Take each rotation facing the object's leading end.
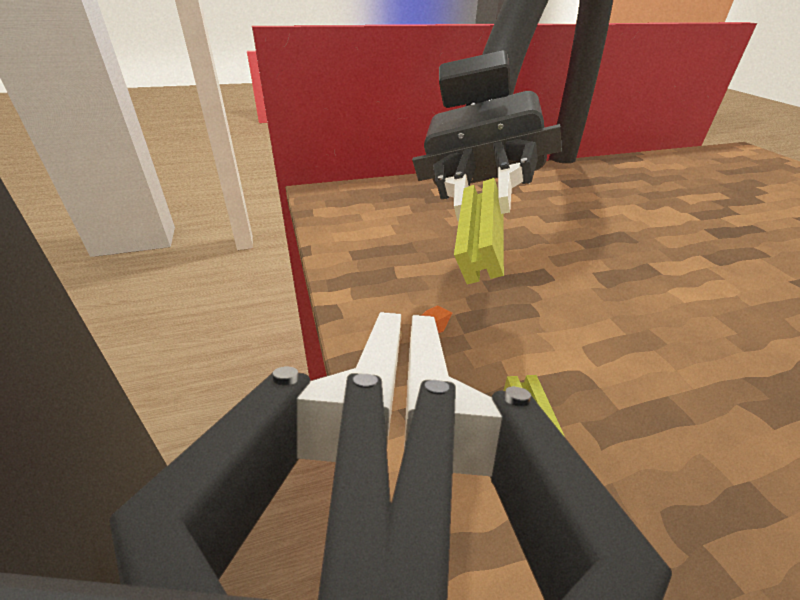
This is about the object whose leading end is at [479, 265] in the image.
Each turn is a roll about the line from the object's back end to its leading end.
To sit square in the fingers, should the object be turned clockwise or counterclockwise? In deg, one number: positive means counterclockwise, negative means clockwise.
-8
